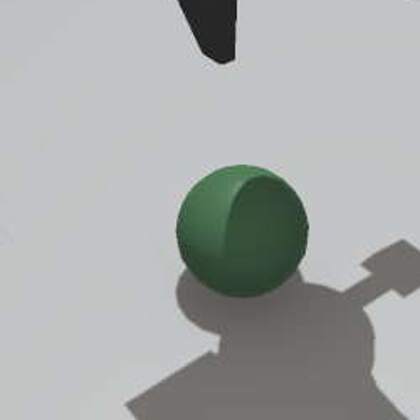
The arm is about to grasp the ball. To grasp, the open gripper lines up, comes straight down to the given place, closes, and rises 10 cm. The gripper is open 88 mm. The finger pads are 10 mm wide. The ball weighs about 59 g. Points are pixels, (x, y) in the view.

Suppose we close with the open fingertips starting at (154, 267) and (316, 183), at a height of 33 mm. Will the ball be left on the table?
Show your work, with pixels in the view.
Way in: clear.
The fingers overlap it by 24 mm from their tips.
Width at the pads: 56 mm
Once gripped, the pads press on it about 10° from head-on.
Weight: about 59 g
Center of mass: (242, 231), 0 mm horizontally from the middle of where it's gripped
The pads can hold that.
Answer: No
